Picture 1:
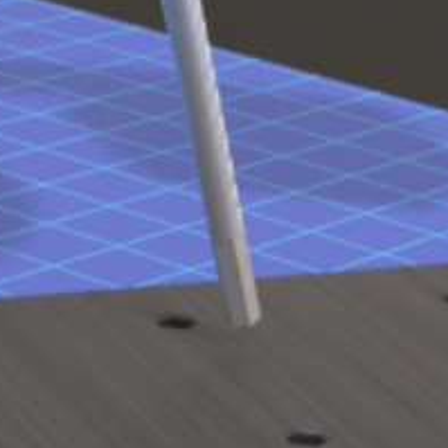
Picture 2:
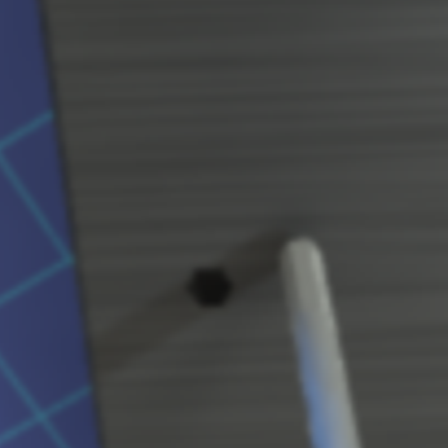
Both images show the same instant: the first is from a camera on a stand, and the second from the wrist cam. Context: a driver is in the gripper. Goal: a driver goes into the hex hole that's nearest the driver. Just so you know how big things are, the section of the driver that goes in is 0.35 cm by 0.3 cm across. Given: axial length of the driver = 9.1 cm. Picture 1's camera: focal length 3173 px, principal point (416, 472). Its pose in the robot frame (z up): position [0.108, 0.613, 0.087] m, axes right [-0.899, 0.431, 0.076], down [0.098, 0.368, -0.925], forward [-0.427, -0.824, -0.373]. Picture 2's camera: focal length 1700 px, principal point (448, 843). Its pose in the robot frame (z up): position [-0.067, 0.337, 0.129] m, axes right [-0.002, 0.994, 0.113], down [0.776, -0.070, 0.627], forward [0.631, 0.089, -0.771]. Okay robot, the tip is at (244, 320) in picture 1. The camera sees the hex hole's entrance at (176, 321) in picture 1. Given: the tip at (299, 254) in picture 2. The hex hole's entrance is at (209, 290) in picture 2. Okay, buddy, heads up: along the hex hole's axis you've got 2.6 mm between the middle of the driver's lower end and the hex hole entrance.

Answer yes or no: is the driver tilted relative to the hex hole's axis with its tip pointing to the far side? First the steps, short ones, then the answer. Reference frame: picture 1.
If it were straight, the driver would be seen about 71° from end-on
It's seen about 62° from end-on
Its tail end leans 71 - 62 = 9° to the near side, so its tip points to the far side
Answer: Yes
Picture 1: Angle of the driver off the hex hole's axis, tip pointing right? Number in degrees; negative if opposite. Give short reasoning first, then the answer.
Tip at (244, 320)
30 mm back along its center line: (189, 45)
If it were straight, that would be at (261, 25)
The difference has a component of 70.6 px left
At about 10.54 px/mm, that's 70.6 / 10.54 = 6.7 mm
Its tail end leans asin(6.7 / 30) = 13° that way, so its tip points right
Answer: 13
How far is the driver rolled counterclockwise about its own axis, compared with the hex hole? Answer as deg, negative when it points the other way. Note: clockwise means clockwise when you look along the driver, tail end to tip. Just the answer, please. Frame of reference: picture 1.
0
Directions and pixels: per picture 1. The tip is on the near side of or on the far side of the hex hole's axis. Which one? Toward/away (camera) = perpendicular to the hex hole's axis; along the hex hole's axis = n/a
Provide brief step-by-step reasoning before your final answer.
Picture 1: tip at (244, 320), hex hole at (176, 321)
Picture 2: tip at (299, 254), hex hole at (209, 290)
Let g be the gap along the axis, d the offset away from picture 1's camera, and s the offset to the right in picture 1
s ≈ 6.7 mm
In picture 1 it looks 0.4 mm out along the axis: 0.94 g + 0.33 d = 0.4
In picture 2 it looks 7.8 mm across the axis (right is positive): -0.95 d + 0.33 s = 7.8
Solving: g = 2.5 mm, d = -5.9 mm
Answer: Near side
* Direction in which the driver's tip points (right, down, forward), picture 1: [0.14, 0.84, 0.52]
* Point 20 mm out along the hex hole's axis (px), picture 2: (211, 384)
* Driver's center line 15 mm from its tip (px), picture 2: (320, 365)
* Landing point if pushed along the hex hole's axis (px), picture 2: (298, 243)
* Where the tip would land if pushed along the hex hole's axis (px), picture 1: (242, 345)
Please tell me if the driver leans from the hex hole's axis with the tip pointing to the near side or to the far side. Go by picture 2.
Near side
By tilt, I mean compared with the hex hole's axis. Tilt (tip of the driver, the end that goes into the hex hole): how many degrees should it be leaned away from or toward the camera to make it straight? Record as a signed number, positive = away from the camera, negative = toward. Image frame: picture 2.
16°
